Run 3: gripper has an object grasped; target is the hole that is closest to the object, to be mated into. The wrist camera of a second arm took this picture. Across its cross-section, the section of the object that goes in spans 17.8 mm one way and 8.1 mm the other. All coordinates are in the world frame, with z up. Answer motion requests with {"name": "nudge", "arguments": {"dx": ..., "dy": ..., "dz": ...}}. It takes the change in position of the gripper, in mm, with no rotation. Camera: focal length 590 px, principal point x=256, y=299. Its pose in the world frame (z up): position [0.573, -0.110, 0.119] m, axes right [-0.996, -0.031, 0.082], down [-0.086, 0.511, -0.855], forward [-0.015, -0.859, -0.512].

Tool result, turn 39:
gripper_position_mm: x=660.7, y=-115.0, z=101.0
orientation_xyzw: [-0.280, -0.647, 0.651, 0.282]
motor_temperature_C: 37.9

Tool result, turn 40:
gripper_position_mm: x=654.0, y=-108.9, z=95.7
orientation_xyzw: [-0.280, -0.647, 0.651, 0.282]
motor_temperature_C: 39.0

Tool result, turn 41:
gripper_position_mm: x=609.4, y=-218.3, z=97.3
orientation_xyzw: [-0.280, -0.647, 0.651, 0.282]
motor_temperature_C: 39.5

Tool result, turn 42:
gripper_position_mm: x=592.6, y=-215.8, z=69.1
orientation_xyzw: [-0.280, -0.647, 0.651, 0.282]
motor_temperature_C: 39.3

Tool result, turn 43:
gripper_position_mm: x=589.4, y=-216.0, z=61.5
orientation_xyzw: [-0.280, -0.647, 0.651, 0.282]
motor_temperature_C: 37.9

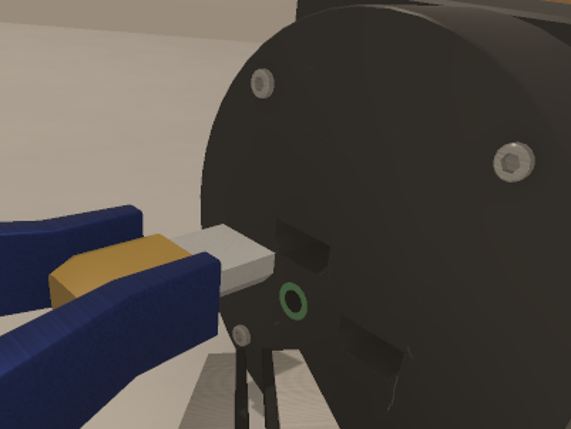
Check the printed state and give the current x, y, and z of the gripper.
x=589.4, y=-216.0, z=61.5
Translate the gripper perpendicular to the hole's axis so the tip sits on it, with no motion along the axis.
{"name": "nudge", "arguments": {"dx": -0.9, "dy": 0.9, "dz": -2.1}}
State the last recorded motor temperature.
37.9 C
